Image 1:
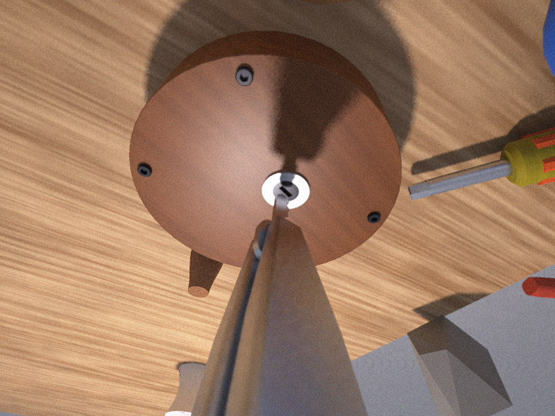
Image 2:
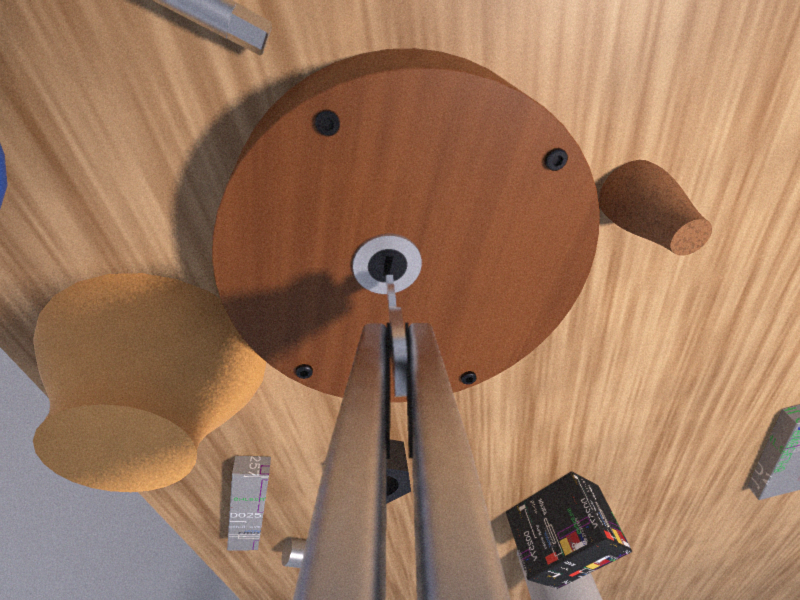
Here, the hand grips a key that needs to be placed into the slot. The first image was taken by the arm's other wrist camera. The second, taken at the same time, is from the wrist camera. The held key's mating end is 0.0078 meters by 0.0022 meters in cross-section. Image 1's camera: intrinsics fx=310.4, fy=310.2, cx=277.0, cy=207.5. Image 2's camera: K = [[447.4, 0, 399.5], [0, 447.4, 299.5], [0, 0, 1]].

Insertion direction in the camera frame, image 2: [-0.13, -0.60, 0.79]
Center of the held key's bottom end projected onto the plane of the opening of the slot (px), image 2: x=387, y=270
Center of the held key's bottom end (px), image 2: x=389, y=278
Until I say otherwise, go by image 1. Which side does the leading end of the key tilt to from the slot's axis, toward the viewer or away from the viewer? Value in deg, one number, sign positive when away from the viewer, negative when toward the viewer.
3
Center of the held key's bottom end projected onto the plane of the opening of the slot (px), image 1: x=282, y=189
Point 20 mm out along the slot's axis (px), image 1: x=284, y=219
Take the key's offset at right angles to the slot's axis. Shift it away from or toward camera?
Away
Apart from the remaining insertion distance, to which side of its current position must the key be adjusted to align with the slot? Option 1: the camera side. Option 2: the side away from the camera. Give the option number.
2
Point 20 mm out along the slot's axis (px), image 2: x=394, y=301
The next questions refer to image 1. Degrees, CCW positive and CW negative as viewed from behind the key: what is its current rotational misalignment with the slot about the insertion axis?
11°
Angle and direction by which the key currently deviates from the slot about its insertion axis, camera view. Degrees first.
11° counterclockwise
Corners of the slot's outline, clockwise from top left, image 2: x=386, y=255, x=393, y=256, x=389, y=276, x=382, y=275
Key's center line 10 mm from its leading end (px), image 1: x=281, y=209
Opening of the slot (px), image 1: x=285, y=191
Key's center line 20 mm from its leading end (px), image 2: x=393, y=318
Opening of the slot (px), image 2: x=387, y=266
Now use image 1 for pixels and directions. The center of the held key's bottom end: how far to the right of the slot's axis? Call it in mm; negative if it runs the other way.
-1.5
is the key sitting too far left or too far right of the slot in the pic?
too far left
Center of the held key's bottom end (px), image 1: x=282, y=196
